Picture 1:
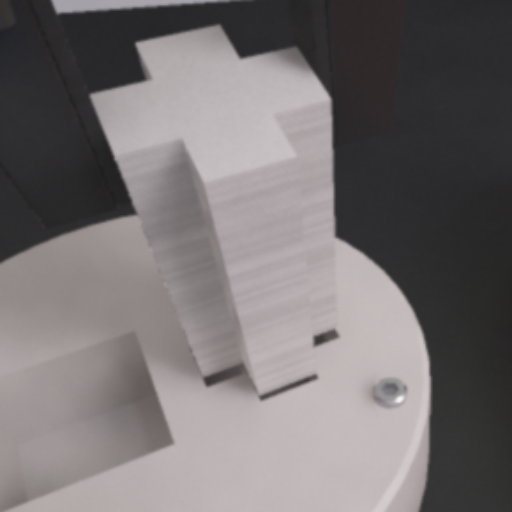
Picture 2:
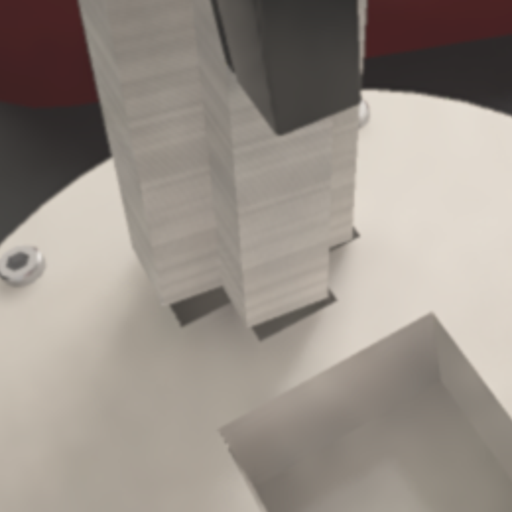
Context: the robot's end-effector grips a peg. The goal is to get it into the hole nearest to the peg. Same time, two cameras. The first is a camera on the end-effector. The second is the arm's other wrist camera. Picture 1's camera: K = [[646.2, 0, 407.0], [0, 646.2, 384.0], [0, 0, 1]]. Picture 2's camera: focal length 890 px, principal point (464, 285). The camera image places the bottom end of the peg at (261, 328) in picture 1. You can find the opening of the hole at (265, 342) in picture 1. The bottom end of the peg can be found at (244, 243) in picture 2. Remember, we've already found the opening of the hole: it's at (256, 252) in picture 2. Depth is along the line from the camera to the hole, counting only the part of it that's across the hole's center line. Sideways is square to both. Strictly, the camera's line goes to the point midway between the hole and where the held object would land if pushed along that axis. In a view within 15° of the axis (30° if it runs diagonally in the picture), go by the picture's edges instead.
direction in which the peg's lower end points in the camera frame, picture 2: [-0.14, 0.64, 0.75]
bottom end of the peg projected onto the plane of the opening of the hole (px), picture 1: (264, 339)
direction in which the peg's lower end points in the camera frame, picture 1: [-0.08, 0.48, 0.87]

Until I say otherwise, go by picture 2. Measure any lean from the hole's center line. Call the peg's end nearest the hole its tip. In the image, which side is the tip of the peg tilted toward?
Left

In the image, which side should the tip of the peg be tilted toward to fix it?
Right

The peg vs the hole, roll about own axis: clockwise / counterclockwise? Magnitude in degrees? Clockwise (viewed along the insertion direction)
0 deg
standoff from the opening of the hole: 3.1 mm
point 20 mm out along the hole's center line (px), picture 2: (221, 162)
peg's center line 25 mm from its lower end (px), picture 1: (244, 249)
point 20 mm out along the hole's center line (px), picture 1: (245, 269)
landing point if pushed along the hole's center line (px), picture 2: (249, 255)

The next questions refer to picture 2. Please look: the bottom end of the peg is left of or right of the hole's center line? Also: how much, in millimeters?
1.0 mm left

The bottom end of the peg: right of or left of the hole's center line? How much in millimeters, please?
1.0 mm left
